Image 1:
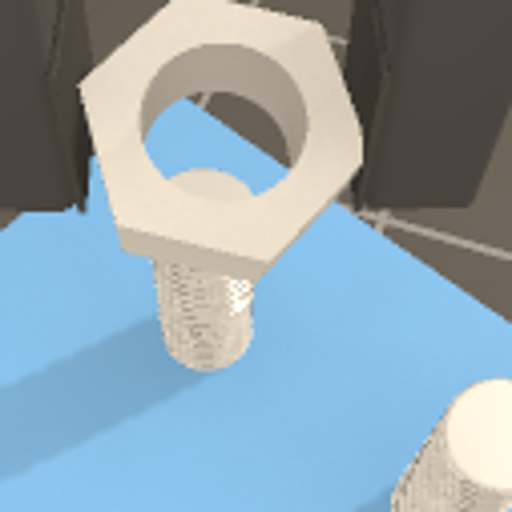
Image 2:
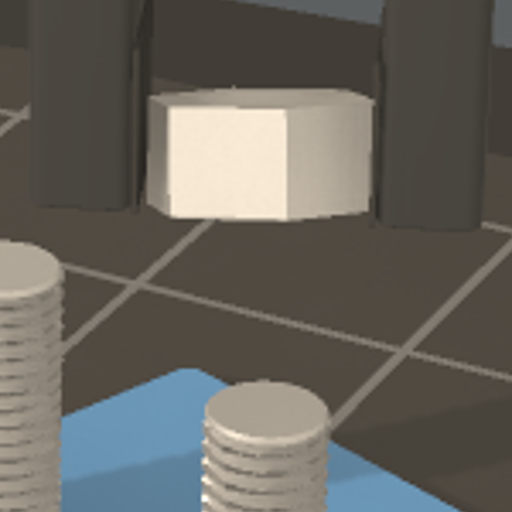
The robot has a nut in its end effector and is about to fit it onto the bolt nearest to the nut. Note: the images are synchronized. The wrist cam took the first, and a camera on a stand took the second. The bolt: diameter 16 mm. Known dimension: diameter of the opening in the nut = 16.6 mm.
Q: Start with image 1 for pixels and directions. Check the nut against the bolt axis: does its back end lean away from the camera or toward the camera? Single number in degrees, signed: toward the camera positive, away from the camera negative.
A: 20
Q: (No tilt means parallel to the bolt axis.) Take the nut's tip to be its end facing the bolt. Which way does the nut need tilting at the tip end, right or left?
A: Right
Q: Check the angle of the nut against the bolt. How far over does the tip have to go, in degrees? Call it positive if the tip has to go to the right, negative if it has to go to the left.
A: +3°
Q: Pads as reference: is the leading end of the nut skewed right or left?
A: left
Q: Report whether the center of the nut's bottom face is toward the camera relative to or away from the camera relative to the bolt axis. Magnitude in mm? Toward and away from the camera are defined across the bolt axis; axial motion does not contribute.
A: 8.4 mm toward
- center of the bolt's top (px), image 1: (202, 211)
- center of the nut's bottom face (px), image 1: (216, 159)
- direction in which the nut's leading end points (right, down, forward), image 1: [-0.05, 0.36, 0.93]
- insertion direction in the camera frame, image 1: [0.01, 0.65, 0.76]
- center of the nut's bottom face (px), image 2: (260, 207)
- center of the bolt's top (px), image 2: (266, 409)
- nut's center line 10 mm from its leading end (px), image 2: (259, 127)
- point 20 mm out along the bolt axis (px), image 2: (270, 266)
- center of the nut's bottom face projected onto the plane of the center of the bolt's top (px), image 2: (255, 376)
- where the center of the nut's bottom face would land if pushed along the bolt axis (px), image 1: (217, 263)
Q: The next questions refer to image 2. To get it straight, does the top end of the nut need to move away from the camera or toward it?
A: Toward
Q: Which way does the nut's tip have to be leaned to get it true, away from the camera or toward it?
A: Away
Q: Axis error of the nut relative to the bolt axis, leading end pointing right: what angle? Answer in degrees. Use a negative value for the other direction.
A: 2
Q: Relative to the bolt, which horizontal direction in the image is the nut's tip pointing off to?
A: Right
